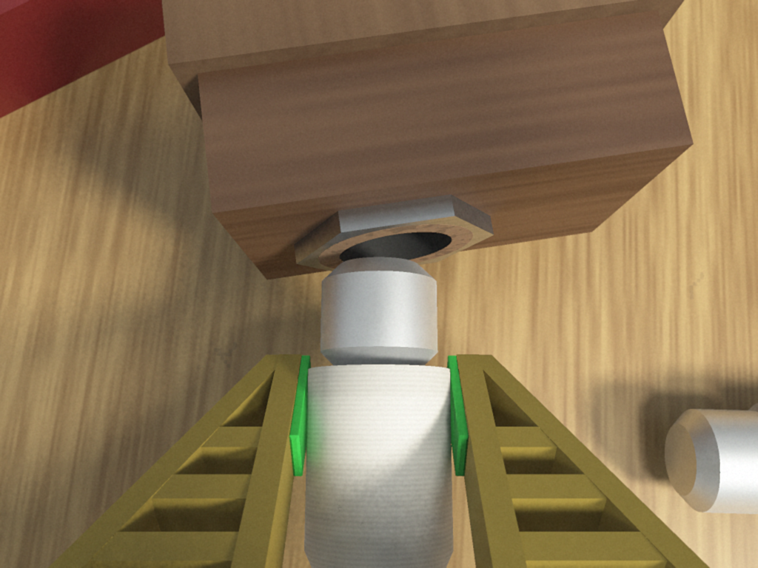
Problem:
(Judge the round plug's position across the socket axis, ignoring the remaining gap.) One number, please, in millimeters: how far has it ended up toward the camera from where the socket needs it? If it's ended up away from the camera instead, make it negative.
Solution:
+1.1 mm
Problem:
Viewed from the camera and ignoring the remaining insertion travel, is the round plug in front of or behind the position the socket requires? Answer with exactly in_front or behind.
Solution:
in_front
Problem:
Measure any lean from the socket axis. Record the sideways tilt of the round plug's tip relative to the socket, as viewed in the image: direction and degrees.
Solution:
Right, 9°
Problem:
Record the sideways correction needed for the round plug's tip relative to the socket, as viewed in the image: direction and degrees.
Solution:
Left, 9°
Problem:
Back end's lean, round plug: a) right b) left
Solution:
b
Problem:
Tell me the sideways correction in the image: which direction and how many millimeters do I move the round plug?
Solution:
Right, 2.6 mm
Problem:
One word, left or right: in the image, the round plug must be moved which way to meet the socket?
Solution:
right
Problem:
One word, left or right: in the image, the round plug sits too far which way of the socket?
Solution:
left
